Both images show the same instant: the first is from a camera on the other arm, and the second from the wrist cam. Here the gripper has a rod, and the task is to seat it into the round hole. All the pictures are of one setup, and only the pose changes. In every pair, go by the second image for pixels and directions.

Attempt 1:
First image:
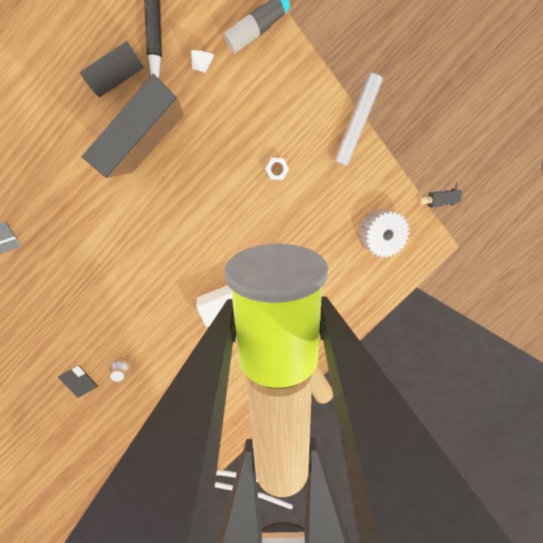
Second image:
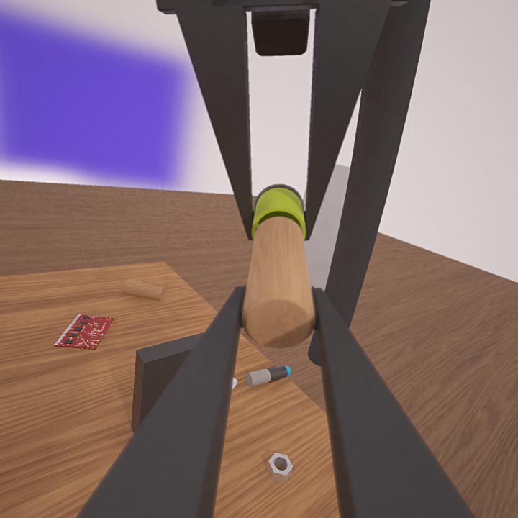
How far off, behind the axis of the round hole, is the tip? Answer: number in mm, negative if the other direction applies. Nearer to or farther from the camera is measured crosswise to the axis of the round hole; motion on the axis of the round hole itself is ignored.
+0.1
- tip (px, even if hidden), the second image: (278, 237)
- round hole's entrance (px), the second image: (278, 233)
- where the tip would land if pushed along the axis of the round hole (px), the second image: (278, 233)
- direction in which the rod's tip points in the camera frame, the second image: [0.06, -0.49, 0.87]

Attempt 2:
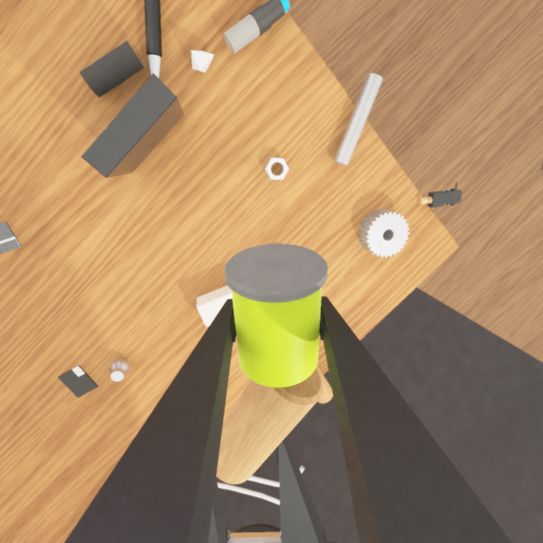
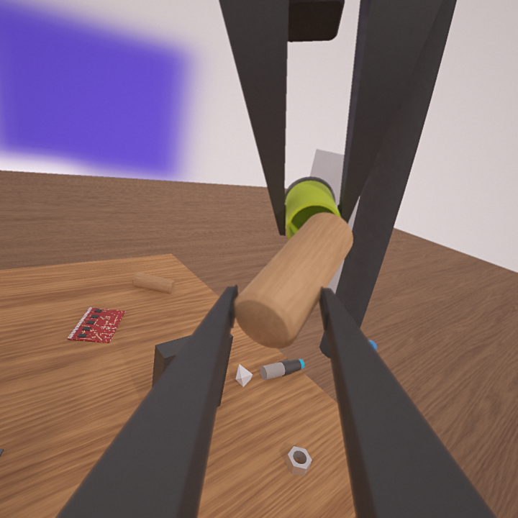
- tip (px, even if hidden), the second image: (328, 234)
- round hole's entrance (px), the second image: (314, 228)
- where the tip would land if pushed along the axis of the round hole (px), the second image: (327, 227)
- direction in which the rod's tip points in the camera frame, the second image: [0.50, -0.52, 0.70]

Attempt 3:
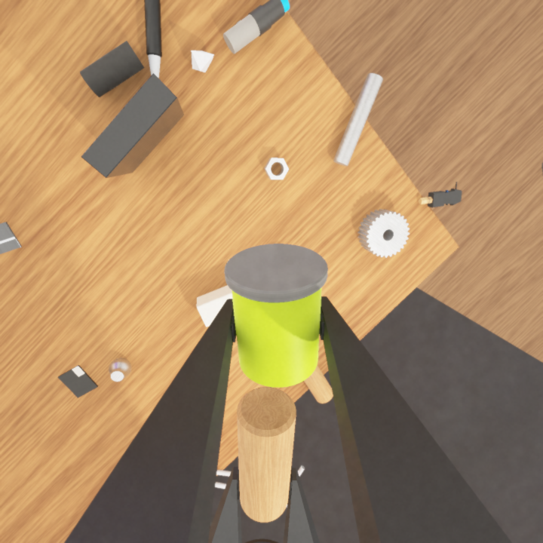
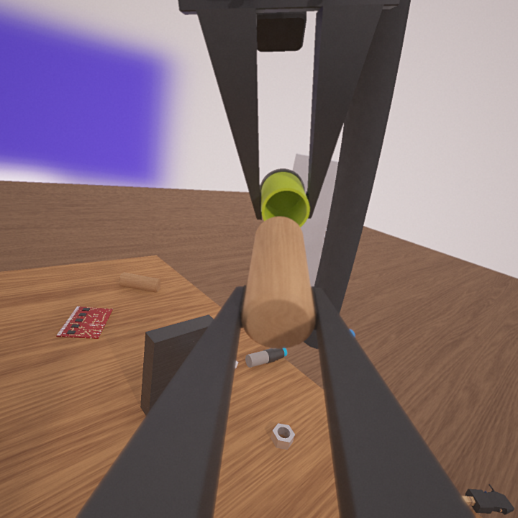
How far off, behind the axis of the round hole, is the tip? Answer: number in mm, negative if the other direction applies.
+1.4
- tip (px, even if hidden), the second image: (279, 237)
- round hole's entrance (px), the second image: (285, 211)
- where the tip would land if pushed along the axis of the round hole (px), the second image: (276, 215)
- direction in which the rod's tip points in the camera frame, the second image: [0.06, -0.49, 0.87]

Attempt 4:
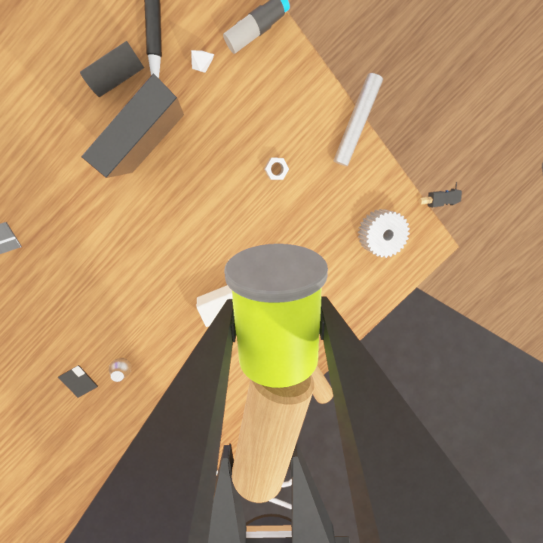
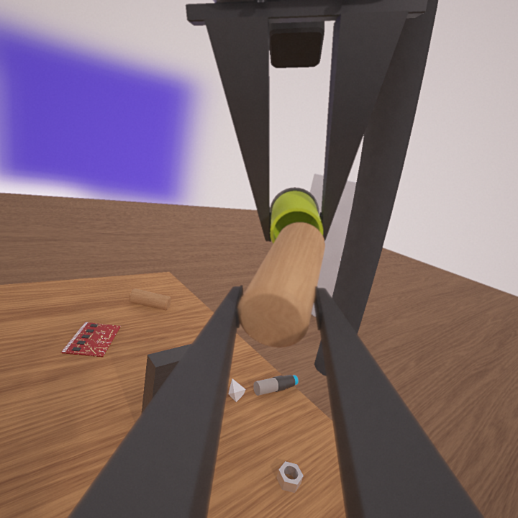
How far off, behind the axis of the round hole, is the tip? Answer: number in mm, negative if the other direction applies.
+1.7
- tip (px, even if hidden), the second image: (301, 244)
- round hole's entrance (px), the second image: (296, 233)
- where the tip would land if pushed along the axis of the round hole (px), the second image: (299, 235)
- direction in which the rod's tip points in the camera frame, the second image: [0.26, -0.42, 0.87]

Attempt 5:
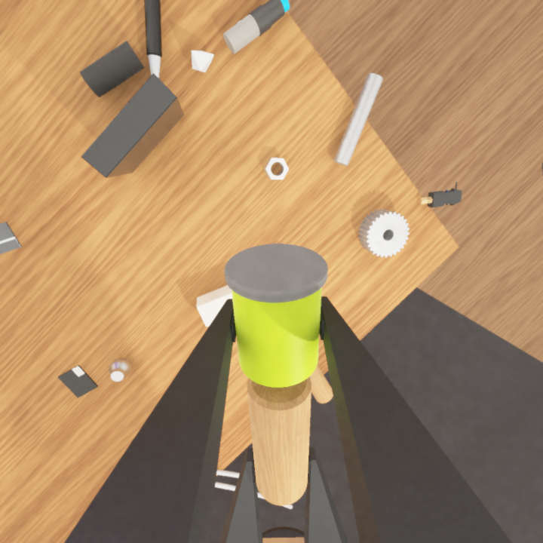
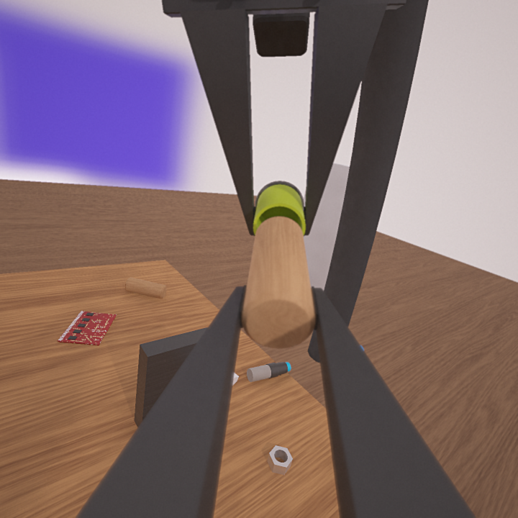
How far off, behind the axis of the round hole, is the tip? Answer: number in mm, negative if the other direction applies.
0.0
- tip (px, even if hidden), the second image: (279, 237)
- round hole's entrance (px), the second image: (279, 228)
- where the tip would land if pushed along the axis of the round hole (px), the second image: (279, 228)
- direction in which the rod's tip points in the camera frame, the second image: [0.06, -0.49, 0.87]
